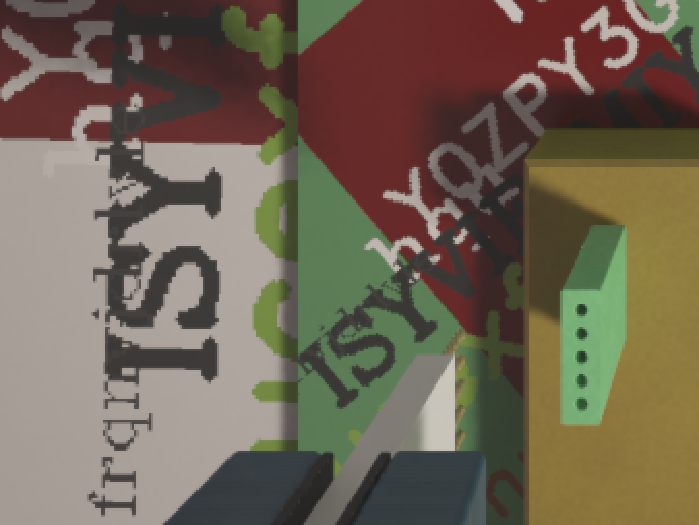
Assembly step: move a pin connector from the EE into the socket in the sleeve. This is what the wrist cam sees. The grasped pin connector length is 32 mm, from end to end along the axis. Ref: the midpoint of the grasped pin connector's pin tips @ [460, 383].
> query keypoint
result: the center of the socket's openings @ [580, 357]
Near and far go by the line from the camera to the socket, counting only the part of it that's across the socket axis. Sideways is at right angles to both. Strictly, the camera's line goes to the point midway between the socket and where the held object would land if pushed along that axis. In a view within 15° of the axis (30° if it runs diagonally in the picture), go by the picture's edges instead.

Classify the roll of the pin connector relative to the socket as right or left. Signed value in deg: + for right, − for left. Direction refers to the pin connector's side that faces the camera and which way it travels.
0.0
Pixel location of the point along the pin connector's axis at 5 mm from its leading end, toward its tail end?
[442, 415]
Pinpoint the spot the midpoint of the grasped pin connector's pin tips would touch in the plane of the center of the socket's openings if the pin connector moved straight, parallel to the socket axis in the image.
[480, 348]
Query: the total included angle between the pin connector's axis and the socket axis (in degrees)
0.0°
